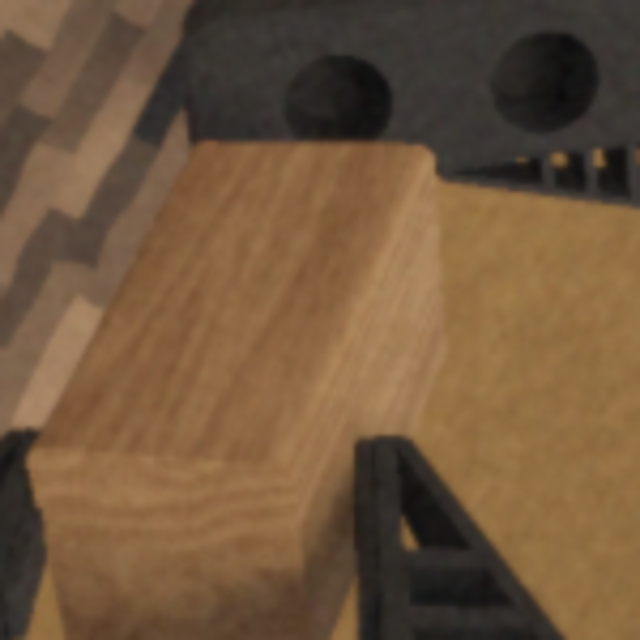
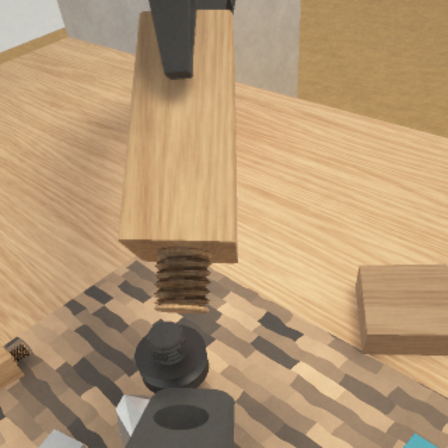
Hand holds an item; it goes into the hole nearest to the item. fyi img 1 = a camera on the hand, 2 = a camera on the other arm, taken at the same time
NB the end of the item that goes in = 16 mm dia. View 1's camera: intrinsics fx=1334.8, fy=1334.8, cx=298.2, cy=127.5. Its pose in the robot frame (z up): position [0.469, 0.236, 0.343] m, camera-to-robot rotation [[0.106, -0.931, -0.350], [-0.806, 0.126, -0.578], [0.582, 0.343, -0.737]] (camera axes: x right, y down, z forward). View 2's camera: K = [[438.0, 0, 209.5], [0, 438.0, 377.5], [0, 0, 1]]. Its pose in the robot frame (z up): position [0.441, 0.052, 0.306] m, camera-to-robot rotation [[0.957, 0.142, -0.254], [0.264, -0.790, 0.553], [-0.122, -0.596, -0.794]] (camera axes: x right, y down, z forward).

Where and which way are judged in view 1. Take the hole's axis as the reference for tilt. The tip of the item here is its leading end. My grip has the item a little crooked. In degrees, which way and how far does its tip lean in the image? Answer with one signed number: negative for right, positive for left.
-17°

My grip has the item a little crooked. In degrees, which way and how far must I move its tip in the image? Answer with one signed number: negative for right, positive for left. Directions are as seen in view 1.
17°

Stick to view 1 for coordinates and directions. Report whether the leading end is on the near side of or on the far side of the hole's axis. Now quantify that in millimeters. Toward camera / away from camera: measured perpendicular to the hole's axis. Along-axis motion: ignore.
0.7 mm to the near side

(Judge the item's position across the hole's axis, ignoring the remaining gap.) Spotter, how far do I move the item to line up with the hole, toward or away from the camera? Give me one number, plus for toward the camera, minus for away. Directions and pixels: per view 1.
-0.7 mm

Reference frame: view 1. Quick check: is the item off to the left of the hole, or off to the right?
It's off to the left.

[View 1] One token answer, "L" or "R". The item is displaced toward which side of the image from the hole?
L
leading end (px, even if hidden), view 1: (346, 195)
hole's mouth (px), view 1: (338, 106)
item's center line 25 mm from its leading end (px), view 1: (301, 291)
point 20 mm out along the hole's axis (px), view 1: (351, 159)
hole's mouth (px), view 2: (181, 416)
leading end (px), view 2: (181, 311)
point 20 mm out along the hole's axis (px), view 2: (180, 353)
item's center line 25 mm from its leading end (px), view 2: (184, 219)
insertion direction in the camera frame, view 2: [-0.01, 0.93, 0.37]
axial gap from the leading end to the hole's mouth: 31.7 mm
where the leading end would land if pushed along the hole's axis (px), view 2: (183, 413)
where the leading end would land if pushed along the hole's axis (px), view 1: (326, 105)
